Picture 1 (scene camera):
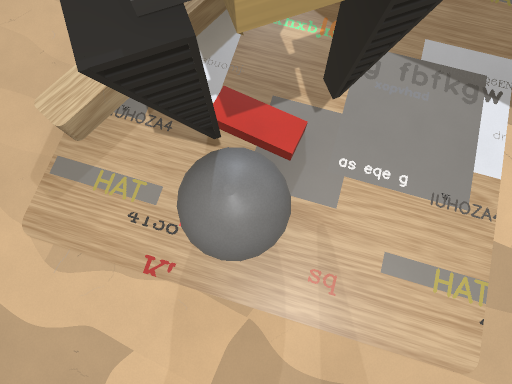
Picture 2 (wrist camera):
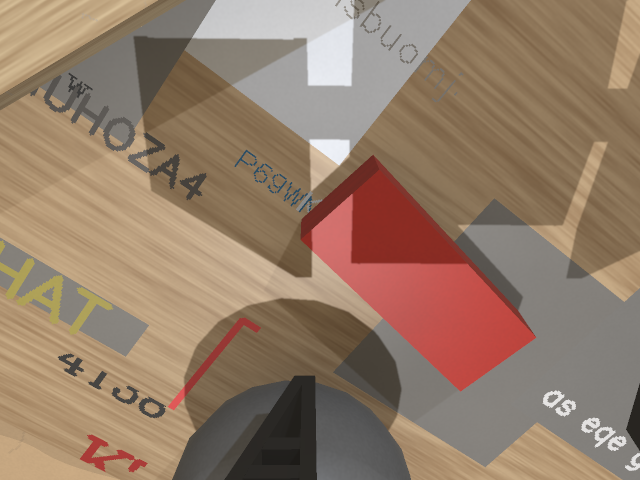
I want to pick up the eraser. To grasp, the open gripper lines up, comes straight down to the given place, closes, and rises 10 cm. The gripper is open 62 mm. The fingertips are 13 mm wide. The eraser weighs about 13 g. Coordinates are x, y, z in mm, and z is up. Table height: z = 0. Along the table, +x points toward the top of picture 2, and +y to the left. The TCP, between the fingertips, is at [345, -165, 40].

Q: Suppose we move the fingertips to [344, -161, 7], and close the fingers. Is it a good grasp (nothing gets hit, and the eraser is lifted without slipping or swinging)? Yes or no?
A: Yes

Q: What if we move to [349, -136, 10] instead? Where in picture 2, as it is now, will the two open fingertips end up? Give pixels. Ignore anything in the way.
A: [191, 308] and [451, 309]

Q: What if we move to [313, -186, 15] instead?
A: [395, 438] and [634, 437]
